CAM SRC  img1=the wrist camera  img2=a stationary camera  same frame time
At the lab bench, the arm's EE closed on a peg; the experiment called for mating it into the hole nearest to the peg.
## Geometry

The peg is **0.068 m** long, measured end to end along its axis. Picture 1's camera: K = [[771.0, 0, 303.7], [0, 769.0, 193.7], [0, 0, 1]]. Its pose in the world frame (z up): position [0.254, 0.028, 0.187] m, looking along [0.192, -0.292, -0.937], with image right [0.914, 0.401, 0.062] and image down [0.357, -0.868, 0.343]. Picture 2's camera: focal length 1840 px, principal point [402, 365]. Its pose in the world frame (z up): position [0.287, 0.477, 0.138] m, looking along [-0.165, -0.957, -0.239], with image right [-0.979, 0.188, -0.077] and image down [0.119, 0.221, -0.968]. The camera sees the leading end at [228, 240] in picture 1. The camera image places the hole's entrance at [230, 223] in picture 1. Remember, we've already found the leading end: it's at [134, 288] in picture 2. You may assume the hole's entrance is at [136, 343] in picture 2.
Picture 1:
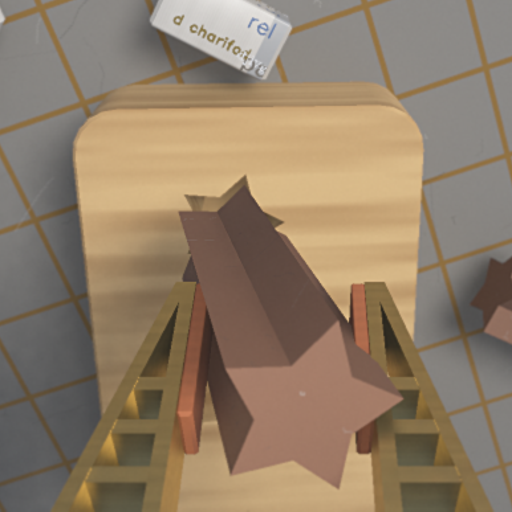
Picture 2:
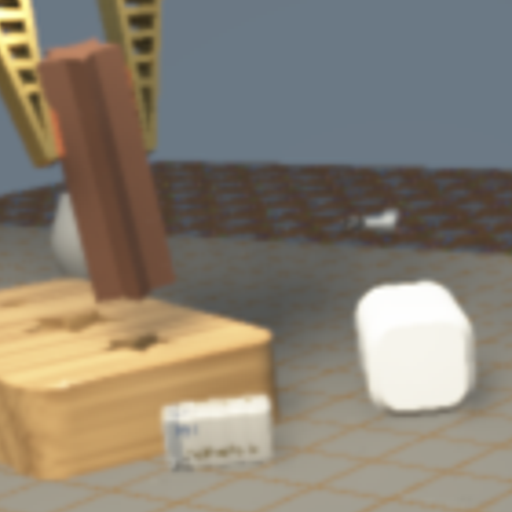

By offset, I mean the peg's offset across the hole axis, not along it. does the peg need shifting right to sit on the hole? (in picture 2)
no
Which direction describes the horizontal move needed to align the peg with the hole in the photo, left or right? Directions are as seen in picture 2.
Left
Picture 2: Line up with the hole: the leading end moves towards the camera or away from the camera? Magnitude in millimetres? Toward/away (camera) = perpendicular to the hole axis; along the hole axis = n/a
Away, 3 mm
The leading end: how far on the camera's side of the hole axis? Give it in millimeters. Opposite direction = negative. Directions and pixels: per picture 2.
3
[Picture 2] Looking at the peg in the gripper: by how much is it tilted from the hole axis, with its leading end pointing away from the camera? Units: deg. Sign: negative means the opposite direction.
9
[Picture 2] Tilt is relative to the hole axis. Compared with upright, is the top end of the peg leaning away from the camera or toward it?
toward
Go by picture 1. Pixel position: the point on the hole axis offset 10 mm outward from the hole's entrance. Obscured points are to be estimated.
[228, 241]
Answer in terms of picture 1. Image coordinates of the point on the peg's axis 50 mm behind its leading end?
[277, 346]
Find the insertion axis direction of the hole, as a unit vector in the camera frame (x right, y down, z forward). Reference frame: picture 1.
[-0.06, -0.34, 0.94]
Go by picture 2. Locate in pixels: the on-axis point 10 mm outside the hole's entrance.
[132, 309]
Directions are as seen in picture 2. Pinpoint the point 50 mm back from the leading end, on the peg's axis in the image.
[92, 117]
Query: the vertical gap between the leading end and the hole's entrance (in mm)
16 mm
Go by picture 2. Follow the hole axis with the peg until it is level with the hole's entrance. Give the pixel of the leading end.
[140, 345]
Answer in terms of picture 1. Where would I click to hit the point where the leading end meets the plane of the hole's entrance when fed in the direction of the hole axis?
[230, 211]
